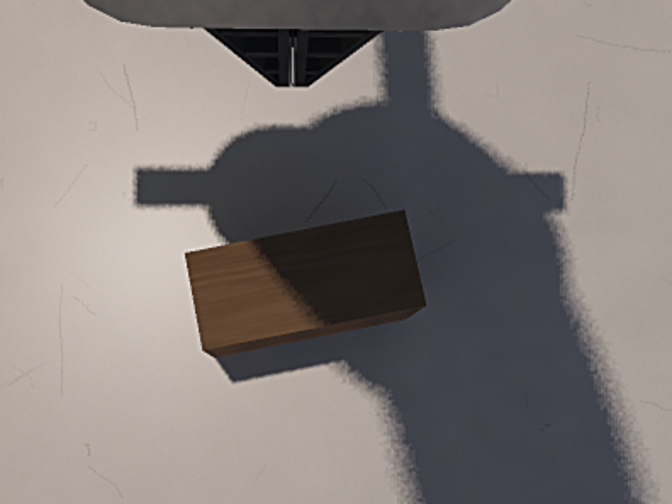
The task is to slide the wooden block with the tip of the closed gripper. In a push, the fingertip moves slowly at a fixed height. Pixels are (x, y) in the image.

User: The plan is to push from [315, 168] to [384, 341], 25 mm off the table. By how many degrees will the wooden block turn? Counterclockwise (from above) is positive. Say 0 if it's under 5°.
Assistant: -58
